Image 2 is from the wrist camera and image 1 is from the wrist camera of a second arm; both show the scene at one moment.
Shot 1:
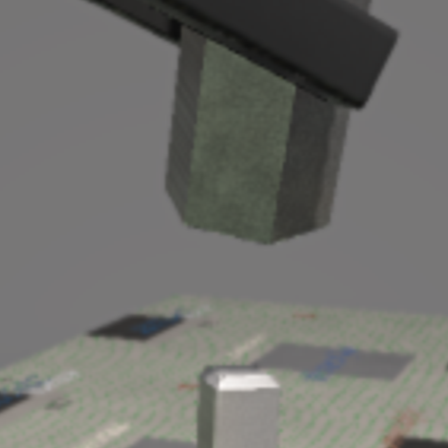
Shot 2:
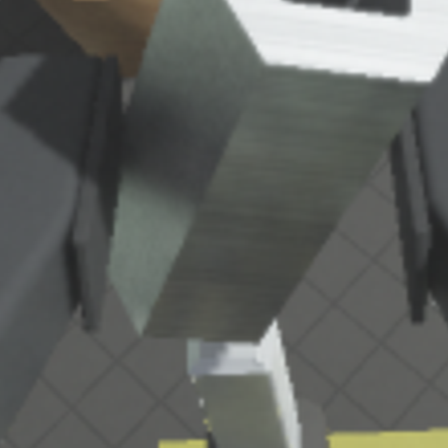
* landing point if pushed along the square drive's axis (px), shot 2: (226, 328)
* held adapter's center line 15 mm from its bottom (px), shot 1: (261, 99)

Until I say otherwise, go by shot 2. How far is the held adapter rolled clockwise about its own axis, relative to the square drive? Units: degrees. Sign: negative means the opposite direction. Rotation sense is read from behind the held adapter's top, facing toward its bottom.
0.0
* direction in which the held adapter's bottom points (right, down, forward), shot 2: [-0.25, 0.58, 0.77]
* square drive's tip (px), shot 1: (239, 370)
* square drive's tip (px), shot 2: (228, 328)
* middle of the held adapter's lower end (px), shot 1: (245, 208)
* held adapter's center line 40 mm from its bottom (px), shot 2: (306, 27)
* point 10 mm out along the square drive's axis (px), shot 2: (217, 293)
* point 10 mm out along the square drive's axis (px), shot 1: (242, 299)
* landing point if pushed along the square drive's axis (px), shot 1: (239, 370)
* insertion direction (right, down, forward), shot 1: [-0.03, 0.96, 0.29]

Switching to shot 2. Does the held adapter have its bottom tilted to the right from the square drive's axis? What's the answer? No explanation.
no

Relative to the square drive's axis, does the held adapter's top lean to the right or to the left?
right
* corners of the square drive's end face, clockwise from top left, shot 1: (205, 365), (257, 363), (275, 375), (220, 377)
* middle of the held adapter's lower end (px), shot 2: (201, 244)

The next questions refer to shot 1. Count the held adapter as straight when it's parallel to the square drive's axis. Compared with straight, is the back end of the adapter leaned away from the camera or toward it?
Toward the camera
